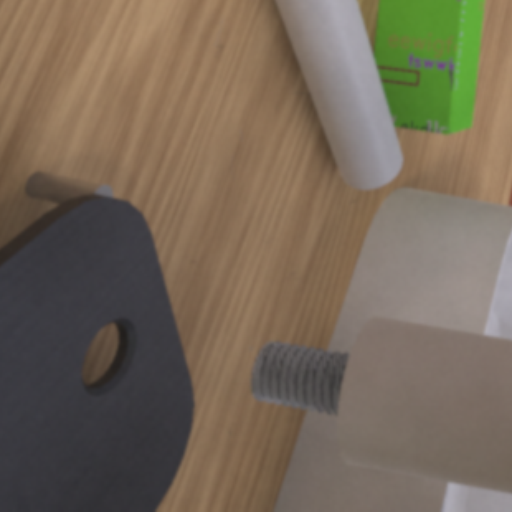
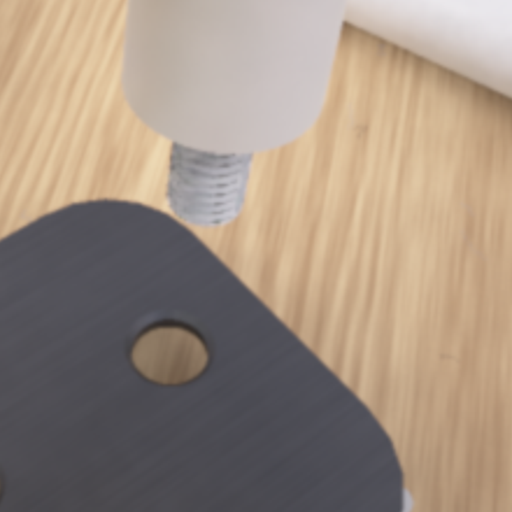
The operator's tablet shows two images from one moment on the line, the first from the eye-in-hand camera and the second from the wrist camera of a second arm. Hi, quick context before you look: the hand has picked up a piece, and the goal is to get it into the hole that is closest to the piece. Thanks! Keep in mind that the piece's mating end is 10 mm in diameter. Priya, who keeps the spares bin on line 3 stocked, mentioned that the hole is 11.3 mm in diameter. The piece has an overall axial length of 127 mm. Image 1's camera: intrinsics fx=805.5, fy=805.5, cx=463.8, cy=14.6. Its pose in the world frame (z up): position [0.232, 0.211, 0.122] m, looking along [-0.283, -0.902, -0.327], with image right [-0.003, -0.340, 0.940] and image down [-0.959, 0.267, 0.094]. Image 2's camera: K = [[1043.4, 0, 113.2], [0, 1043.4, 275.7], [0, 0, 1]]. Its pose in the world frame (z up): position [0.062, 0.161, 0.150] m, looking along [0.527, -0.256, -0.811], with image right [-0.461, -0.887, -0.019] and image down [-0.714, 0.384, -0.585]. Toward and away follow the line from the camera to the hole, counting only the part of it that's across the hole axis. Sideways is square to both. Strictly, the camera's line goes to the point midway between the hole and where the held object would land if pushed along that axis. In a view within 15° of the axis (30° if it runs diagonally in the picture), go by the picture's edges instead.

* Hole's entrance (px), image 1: (110, 356)
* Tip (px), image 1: (263, 369)
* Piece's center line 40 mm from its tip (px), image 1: (485, 409)
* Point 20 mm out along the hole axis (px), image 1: (202, 383)
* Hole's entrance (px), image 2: (169, 347)
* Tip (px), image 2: (204, 200)
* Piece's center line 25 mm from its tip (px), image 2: (229, 40)
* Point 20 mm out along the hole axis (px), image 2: (173, 266)
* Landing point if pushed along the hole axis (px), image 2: (194, 326)
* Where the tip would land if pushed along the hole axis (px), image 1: (129, 332)
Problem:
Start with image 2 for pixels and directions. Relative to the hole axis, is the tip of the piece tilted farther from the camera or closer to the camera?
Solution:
Closer
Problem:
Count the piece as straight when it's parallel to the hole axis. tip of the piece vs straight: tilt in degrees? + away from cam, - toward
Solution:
-4°
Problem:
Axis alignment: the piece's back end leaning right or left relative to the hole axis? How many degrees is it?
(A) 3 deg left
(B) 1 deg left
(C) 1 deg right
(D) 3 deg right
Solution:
D
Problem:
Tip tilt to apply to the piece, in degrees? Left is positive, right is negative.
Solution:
-3°
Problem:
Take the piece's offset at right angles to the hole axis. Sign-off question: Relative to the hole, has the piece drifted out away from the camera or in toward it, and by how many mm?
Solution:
Out away from the camera, 3.9 mm
